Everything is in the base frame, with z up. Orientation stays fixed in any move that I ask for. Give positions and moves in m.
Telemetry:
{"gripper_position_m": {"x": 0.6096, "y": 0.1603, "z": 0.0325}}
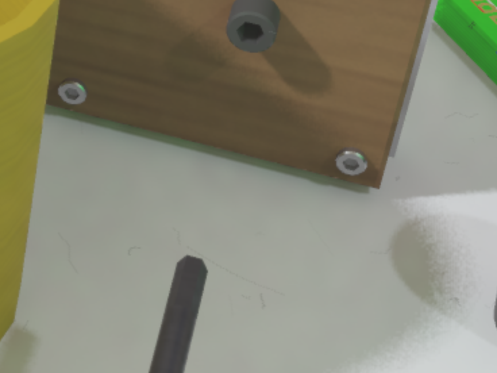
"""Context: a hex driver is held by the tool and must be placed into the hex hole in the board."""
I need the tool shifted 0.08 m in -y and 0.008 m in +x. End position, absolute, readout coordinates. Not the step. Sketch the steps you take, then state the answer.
Now at {"x": 0.6096, "y": 0.1603, "z": 0.0325}
Move by {"x": 0.0080, "y": -0.0800, "z": 0.0000}
x: 0.6096 + 0.0080 = 0.6176
y: 0.1603 - 0.0800 = 0.0803
z: 0.0325 + 0.0000 = 0.0325
So: {"x": 0.6176, "y": 0.0803, "z": 0.0325}
